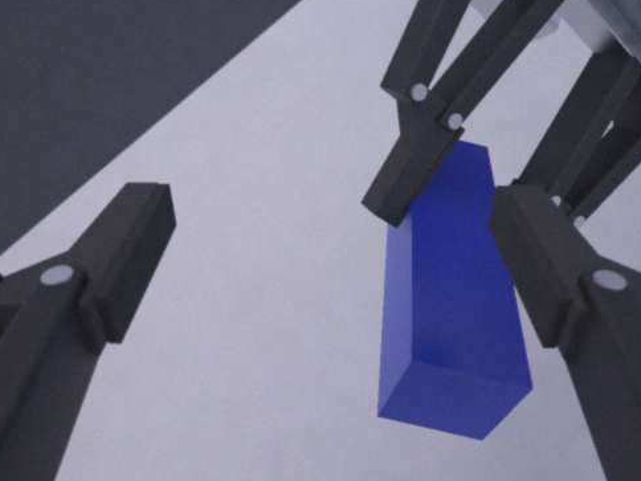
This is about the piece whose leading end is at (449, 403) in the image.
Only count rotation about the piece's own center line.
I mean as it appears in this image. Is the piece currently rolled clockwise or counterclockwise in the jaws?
Counterclockwise
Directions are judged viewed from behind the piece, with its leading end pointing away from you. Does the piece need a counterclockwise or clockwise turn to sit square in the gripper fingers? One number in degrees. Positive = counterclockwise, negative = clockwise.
29
